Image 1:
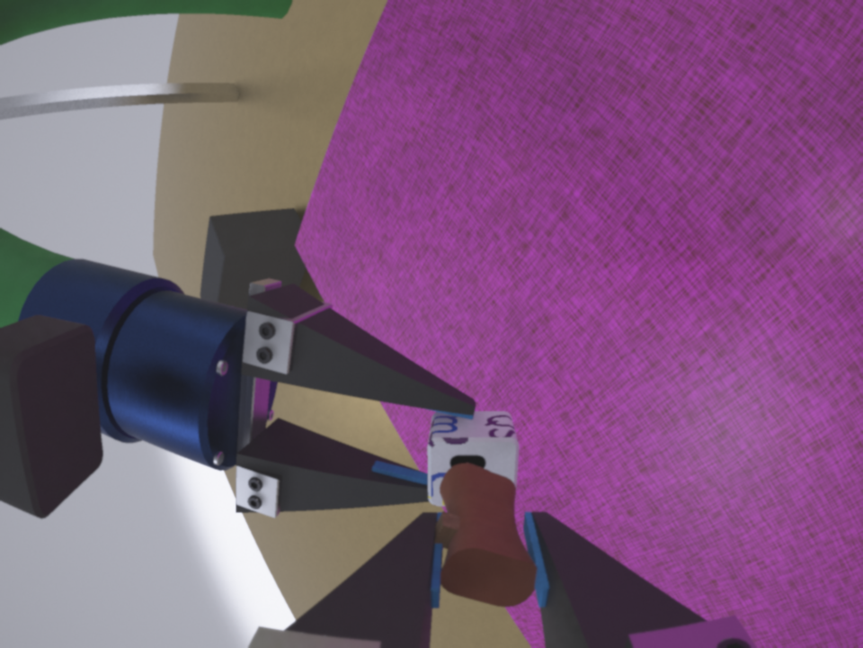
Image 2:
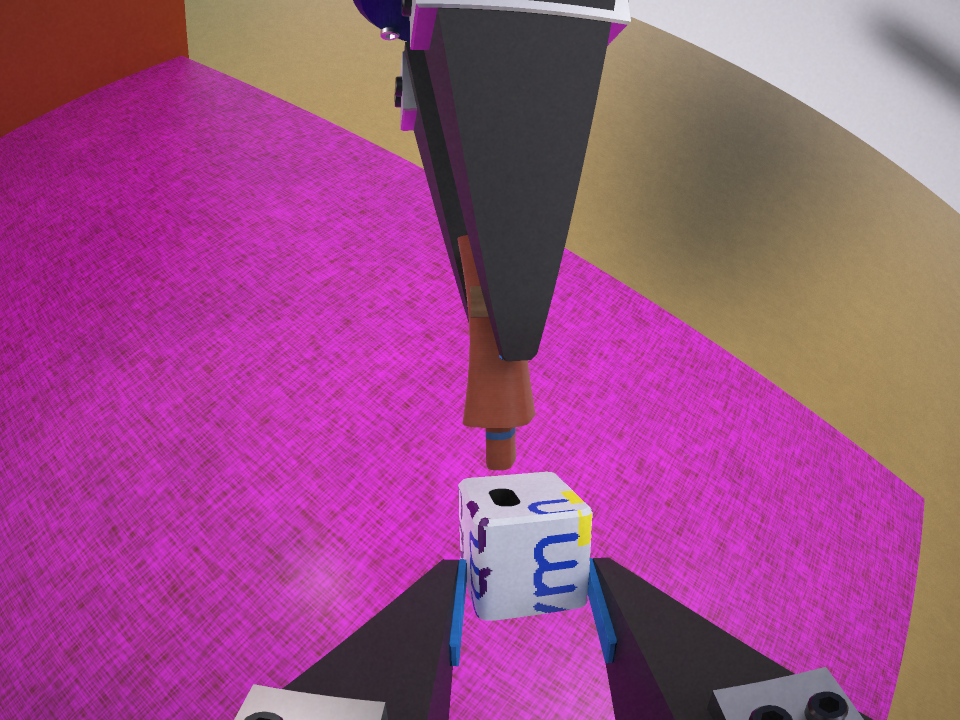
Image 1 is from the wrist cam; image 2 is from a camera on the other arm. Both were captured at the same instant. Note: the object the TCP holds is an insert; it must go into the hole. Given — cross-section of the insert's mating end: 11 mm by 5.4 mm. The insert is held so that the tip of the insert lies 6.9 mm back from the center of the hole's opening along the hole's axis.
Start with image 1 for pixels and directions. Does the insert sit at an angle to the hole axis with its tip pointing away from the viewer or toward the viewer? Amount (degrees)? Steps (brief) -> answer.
If it were straight, the insert would be seen about 29° from end-on
It's seen about 29° from end-on
Its rear end leans 29 - 29 = 0°
So: 0°

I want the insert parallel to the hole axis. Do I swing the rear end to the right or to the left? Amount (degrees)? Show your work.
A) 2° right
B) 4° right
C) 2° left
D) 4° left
Tip at [475, 473]
30 mm back along its center line: [483, 532]
If it were straight, that would be at [478, 532]
The difference has a component of 5.3 px to the right
At about 4.17 px/mm, that's 5.3 / 4.17 = 1.3 mm
Its rear end leans asin(1.3 / 30) = 2° that way, so its tip points to the left
So: C

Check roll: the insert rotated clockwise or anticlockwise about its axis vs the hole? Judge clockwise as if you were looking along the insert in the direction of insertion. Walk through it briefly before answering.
Across its tip, its midline runs from [459, 467] to [491, 479]
Matched to the hole, that would run from [458, 473] to [492, 473]
So it's rolled about 23° clockwise
So: Clockwise

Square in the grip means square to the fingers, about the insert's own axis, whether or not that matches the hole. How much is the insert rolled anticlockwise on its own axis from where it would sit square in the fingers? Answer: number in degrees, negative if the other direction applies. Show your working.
Across its tip, its midline runs from [459, 467] to [491, 479]
Square in the fingers, that would run from [458, 473] to [492, 473]
So it's rolled about 23° clockwise
So: -23
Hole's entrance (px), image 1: [467, 463]
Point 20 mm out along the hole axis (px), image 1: [468, 496]
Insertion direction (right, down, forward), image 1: [0.06, -0.19, 0.98]
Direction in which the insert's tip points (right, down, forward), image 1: [0.01, -0.19, 0.98]
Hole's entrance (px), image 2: [504, 497]
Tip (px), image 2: [501, 464]
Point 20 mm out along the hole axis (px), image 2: [503, 406]
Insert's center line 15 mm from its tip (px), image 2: [500, 395]
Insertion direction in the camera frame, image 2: [0.02, 0.99, 0.11]
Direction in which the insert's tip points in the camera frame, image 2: [0.03, 1.00, 0.07]
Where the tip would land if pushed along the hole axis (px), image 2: [501, 493]
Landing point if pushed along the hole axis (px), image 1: [474, 463]
